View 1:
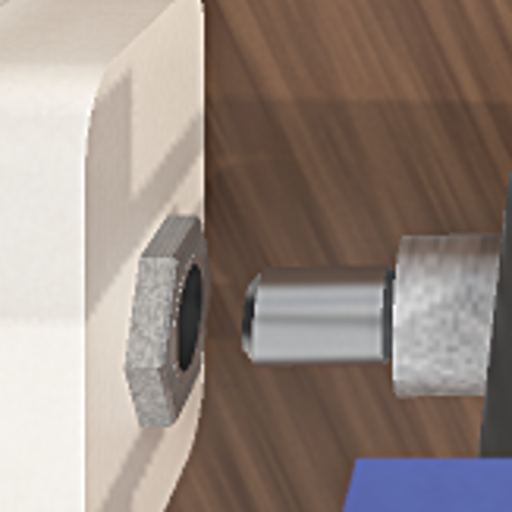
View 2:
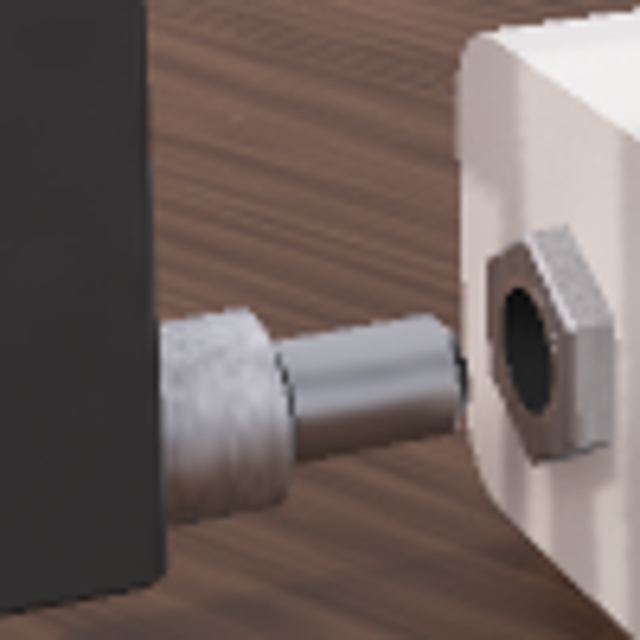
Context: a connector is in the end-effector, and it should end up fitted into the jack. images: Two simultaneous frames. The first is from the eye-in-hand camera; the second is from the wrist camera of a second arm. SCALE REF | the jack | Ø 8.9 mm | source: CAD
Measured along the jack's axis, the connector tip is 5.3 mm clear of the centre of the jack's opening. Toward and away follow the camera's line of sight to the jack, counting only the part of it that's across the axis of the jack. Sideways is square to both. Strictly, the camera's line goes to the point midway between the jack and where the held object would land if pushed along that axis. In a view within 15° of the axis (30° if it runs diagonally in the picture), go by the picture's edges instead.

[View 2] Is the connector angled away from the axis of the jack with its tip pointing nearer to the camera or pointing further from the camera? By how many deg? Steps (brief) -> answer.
If it were straight, the connector would be seen about 70° from end-on
It's seen about 70° from end-on
Its tail end leans 70 - 70 = 0°
So: 0°
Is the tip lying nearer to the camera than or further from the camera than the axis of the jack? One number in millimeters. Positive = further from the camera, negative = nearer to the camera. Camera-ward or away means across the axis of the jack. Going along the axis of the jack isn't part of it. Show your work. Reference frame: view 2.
View 2: tip at [453, 372], jack at [527, 351]
View 1: tip at [249, 316], jack at [189, 317]
Let g be the gap along the axis, d the offset away from view 2's camera, and s the offset downward in view 2
s ≈ 0.5 mm
In view 2 it looks 5.2 mm out along the axis: 0.93 g + 0.36 d = 5.2
In view 1 it looks 0.0 mm across the axis (down is positive): 0.63 d - 0.77 s = 0.0
Solving: g = 5.4 mm, d = 0.6 mm
So: 0.6
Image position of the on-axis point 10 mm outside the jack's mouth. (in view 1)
[298, 316]
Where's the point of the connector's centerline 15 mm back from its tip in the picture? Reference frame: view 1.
[411, 313]
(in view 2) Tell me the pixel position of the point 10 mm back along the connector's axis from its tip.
[314, 398]
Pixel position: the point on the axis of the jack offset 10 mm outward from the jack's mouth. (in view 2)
[390, 376]
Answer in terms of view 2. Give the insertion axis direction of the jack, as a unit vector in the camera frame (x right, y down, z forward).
[0.89, -0.15, 0.44]
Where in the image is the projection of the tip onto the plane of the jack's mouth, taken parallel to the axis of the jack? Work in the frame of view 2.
[525, 358]
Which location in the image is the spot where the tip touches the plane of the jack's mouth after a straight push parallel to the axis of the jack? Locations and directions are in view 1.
[191, 316]
